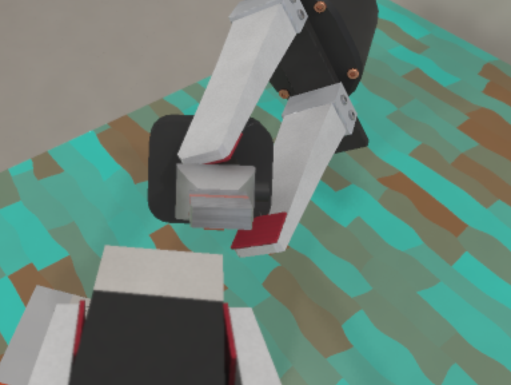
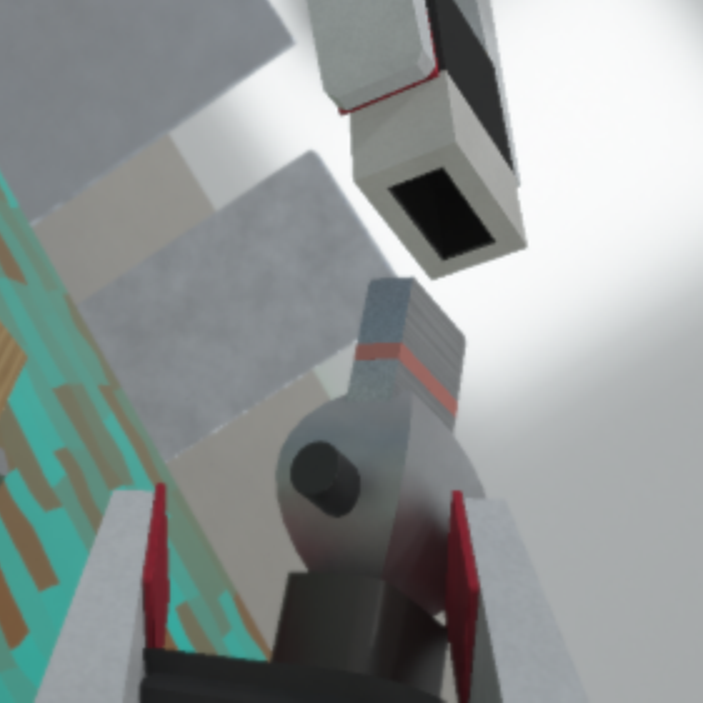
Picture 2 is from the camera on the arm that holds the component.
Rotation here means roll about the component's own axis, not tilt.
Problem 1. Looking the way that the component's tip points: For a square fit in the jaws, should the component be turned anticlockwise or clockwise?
Clockwise
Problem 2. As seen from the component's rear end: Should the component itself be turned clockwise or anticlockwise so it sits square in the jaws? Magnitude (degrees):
Clockwise, 30.9°
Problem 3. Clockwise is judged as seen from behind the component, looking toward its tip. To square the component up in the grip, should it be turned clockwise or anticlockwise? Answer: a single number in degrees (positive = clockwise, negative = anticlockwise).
+30.9
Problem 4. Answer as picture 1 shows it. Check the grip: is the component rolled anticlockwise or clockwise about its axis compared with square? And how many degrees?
Clockwise, 30.9°
